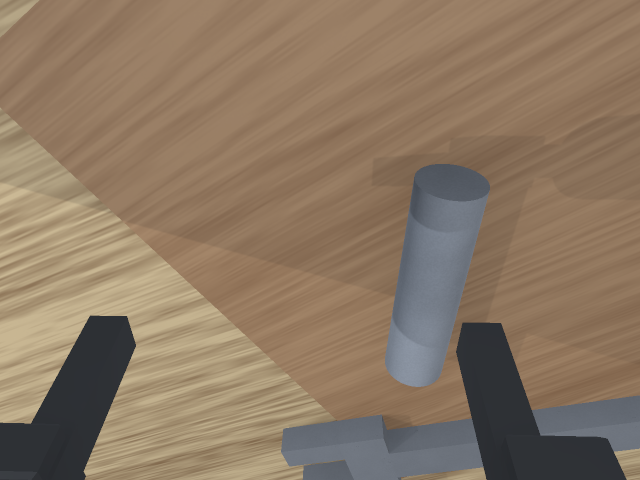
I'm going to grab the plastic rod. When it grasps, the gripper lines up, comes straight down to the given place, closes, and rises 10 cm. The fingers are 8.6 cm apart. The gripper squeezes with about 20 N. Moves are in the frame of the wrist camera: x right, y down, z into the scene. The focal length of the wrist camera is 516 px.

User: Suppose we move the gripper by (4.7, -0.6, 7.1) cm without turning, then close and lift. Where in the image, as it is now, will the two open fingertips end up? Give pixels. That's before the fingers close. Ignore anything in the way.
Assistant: (313, 284) and (528, 288)

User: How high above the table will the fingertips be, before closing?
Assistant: 1.2 cm

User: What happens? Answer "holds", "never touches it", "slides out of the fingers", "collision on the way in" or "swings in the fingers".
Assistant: holds

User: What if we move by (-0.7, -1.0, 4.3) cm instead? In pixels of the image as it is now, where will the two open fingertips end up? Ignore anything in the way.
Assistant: (157, 279) and (404, 283)

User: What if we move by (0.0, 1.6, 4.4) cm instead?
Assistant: (178, 354) and (424, 358)

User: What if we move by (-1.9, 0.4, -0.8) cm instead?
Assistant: (46, 348) and (390, 355)

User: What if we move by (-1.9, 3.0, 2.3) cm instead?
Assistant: (99, 412) and (377, 418)

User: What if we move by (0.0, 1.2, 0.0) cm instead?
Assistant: (132, 376) and (458, 383)

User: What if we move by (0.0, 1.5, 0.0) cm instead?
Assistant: (132, 386) and (458, 393)
